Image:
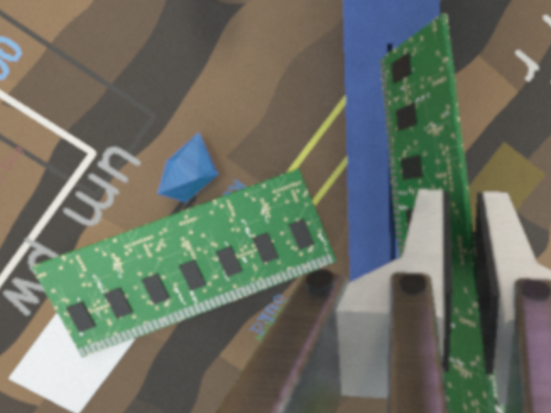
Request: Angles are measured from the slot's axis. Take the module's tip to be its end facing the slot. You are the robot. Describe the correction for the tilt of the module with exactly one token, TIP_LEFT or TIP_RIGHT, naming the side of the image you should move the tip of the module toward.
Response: TIP_RIGHT

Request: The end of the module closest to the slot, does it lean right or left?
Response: It leans left.

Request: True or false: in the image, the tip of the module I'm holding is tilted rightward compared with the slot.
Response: False

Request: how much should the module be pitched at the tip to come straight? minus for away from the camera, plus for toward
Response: +16°

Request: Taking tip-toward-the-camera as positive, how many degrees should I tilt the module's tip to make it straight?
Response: 16 degrees

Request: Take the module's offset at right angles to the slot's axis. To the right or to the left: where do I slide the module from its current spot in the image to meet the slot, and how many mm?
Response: To the right, 1 mm
